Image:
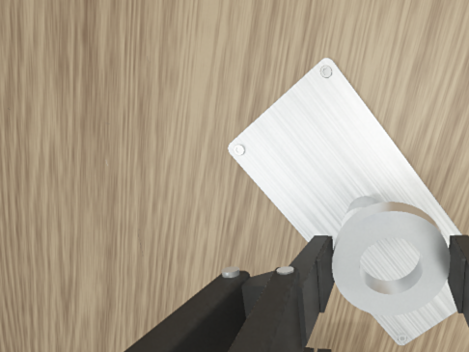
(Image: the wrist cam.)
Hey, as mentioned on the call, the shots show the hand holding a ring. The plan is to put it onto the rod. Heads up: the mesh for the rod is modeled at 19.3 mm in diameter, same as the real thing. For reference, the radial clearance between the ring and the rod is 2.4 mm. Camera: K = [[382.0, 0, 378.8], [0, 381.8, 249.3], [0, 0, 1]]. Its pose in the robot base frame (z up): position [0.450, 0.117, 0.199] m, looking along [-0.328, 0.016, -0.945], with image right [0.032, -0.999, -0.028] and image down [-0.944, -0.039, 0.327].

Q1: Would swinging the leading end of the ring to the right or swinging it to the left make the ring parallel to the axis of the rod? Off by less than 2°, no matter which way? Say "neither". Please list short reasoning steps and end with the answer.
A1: Leading end at (389, 254)
10 mm back along its center line: (391, 266)
If it were straight, that would be at (389, 263)
The difference has a component of 2.4 px to the right
At about 2.68 px/mm, that's 2.4 / 2.68 = 0.9 mm
Its rear end leans asin(0.9 / 10) = 5° that way, so its leading end points to the left
Final answer: right

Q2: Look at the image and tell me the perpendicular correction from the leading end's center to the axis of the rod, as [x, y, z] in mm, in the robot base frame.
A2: [2.9, 12.8, 0.0]

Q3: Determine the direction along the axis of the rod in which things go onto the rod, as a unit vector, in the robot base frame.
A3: [0.00, 0.00, -1.00]

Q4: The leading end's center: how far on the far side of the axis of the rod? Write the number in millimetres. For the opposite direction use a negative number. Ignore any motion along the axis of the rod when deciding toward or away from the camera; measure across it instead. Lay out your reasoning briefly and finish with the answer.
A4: Leading end at (389, 254), rod at (362, 227)
Gap along the axis ≈ 26.6 mm
Pushed straight on, it lands at (389, 234)
Its miss has a component of 3.5 px further from the camera
Scale that way ≈ 2.08 px/mm
Offset = 3.5 / 2.08 = 1.7 mm
Final answer: 1.7

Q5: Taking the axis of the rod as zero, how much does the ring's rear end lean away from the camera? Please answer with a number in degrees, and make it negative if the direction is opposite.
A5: 6

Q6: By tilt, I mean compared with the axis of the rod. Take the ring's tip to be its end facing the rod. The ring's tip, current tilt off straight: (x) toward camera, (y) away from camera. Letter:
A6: x

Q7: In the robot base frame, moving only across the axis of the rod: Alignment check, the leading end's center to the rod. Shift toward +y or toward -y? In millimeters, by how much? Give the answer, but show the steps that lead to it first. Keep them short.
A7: Move to the right ≈ -13.0 mm, along [-0.09, -1.00, 0.00]
Move further from the camera ≈ -1.7 mm, along [-1.00, 0.09, 0.00]
y: -13.0 × -1.0 + -1.7 × 0.09 = 12.8 mm
Final answer: +y, 12.8 mm

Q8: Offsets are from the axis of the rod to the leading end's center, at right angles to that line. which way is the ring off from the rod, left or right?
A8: right

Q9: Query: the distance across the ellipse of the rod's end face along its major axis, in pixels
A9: 42 px

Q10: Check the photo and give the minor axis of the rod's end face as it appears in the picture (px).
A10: 40 px

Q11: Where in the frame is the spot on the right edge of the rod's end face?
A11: (382, 230)

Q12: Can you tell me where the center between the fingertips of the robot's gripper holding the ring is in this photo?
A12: (390, 258)

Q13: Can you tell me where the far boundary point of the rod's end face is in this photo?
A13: (359, 247)

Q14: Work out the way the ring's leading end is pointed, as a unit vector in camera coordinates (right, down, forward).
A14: [-0.05, -0.44, 0.90]

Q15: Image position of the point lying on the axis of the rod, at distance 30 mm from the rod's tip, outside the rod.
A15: (356, 249)

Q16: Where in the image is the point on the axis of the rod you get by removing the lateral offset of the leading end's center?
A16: (357, 246)
